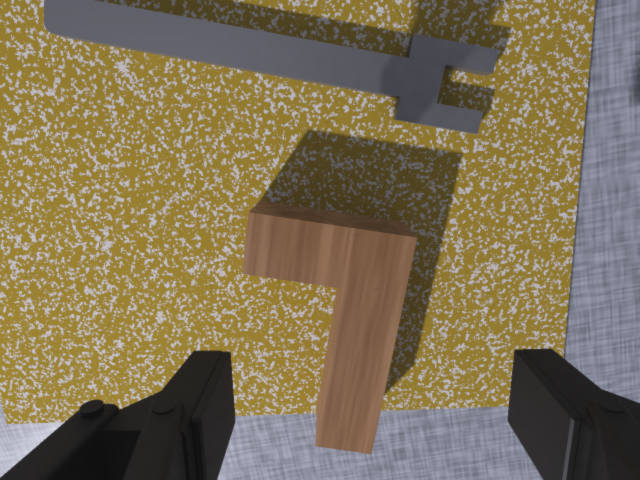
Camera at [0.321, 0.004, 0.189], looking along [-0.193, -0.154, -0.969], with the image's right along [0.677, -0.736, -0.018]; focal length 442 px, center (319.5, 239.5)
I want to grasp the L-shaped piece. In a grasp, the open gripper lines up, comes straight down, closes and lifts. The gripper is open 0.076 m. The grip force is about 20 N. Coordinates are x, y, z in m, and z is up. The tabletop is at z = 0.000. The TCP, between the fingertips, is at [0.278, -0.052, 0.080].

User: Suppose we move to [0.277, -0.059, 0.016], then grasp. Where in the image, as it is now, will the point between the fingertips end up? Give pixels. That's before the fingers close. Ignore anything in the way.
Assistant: [366, 313]

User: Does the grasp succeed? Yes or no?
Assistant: Yes
